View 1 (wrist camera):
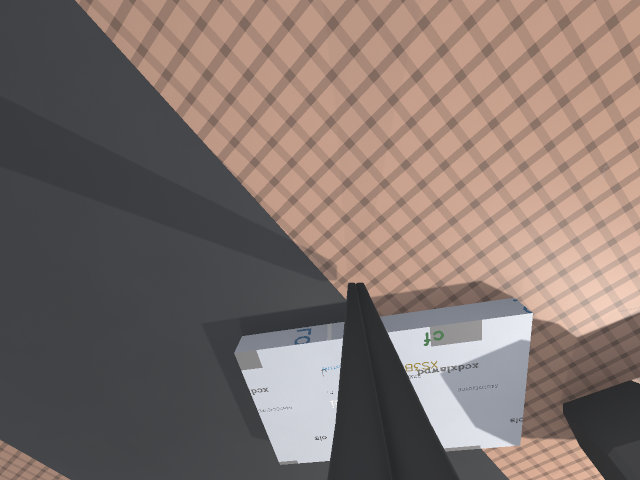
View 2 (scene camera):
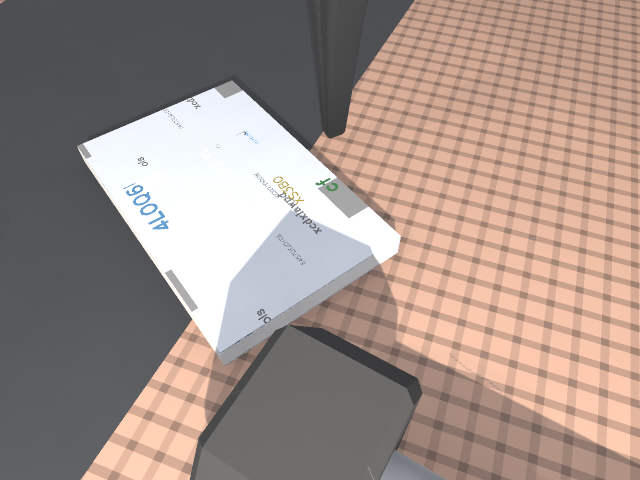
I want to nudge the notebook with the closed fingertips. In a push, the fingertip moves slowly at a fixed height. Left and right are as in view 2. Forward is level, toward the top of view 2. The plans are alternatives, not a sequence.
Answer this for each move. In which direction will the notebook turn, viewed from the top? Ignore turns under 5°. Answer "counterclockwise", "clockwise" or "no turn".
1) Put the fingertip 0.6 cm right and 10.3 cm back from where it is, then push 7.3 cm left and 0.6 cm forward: clockwise
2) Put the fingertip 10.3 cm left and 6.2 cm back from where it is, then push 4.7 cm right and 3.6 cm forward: clockwise
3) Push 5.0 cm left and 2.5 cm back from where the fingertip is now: counterclockwise
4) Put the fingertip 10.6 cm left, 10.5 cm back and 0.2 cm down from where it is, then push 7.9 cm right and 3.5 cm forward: counterclockwise
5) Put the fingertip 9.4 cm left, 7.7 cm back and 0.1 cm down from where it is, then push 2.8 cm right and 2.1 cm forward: no turn
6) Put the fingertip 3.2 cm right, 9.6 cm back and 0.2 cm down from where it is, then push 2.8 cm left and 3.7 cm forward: counterclockwise
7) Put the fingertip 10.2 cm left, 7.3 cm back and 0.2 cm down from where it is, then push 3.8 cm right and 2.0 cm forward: no turn
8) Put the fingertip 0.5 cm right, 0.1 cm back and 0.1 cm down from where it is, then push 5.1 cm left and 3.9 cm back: no turn
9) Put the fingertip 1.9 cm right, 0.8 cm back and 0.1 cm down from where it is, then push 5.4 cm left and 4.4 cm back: clockwise
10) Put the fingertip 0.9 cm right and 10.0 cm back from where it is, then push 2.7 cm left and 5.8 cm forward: counterclockwise
